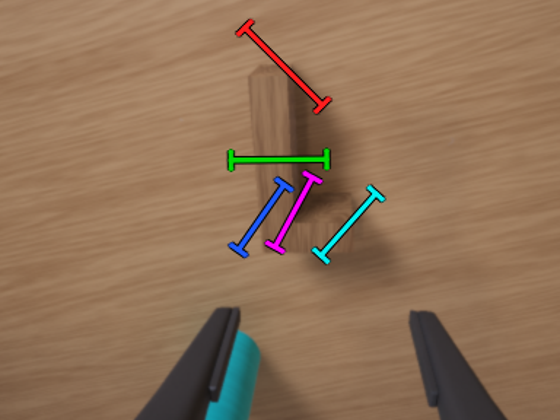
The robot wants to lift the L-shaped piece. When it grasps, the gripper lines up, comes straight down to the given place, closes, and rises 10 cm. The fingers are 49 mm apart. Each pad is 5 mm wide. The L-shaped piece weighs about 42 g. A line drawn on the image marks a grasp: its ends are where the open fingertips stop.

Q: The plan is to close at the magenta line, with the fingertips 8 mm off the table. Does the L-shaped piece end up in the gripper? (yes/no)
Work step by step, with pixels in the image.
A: Open fingertips: [275, 247] and [312, 177]
Way in: clear.
The fingers overlap it by 27 mm from their tips.
Width at the pads: 21 mm
Once gripped, the pads press on it about 25° from head-on.
Weight: about 42 g
Center of mass: [289, 174], 24 mm horizontally from the middle of where it's gripped
The pads can hold that.
Answer: yes
